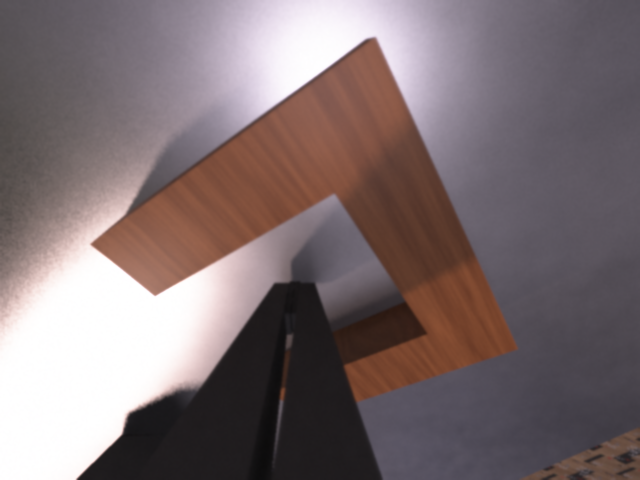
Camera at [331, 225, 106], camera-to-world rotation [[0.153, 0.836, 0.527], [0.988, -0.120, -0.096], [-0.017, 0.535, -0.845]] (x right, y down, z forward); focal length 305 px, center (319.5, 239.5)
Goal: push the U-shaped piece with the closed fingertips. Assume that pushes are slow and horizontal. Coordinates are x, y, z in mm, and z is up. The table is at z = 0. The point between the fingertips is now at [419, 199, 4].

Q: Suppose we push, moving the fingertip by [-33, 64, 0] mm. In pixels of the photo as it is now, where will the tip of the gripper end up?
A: [450, 205]

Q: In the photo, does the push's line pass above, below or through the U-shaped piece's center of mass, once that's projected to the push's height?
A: Through it

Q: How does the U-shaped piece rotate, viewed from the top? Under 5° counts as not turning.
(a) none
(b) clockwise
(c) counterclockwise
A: a

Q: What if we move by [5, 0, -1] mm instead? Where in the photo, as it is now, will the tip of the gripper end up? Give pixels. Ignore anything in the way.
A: [297, 296]

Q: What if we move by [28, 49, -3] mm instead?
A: [407, 320]
